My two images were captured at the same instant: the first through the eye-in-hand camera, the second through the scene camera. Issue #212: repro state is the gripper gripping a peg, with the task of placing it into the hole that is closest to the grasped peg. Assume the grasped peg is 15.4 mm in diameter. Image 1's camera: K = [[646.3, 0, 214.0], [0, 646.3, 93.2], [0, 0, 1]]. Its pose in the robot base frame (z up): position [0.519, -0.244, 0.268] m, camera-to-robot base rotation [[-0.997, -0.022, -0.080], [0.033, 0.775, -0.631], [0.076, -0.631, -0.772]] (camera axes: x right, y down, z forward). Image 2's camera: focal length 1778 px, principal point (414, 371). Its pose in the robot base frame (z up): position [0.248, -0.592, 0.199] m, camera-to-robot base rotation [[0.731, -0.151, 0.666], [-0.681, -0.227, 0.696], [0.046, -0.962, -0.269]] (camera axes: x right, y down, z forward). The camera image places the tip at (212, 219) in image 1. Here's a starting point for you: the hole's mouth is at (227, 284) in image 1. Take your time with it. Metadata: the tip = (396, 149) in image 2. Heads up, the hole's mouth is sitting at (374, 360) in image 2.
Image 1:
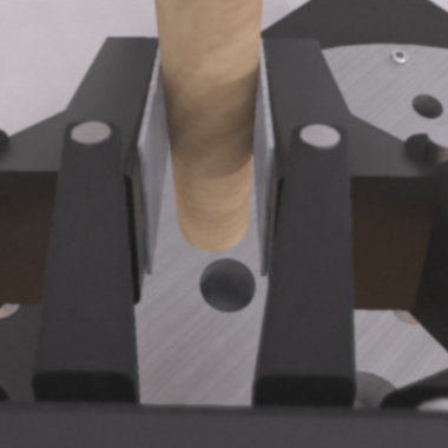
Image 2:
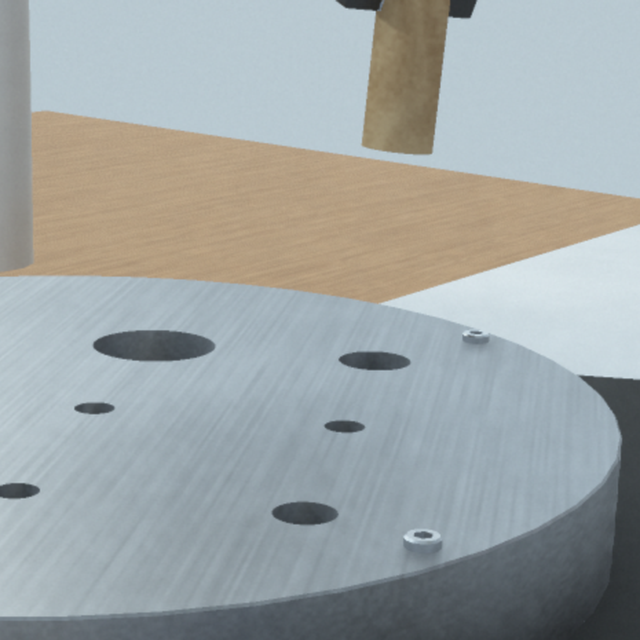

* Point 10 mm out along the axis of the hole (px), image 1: (231, 269)
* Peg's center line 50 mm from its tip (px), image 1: (209, 65)
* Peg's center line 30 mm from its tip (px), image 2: (412, 8)
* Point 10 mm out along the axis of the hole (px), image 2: (376, 316)
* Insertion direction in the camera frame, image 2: [-0.05, 0.96, 0.27]
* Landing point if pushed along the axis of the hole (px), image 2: (388, 351)
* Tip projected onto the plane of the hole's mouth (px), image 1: (200, 299)
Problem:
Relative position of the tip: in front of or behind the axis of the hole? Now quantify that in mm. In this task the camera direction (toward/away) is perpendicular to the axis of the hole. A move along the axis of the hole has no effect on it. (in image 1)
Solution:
In front, 6 mm
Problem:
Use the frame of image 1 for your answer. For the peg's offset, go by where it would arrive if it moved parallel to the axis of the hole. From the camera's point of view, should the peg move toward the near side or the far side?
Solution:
Toward the far side.
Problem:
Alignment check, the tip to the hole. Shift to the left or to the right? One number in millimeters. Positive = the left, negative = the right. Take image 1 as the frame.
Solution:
-7
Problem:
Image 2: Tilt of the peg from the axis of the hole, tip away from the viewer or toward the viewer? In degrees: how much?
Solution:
Toward, 2.7 degrees
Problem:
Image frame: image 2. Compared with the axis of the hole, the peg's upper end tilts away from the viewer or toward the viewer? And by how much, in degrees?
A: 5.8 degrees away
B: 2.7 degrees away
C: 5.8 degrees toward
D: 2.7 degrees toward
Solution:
B
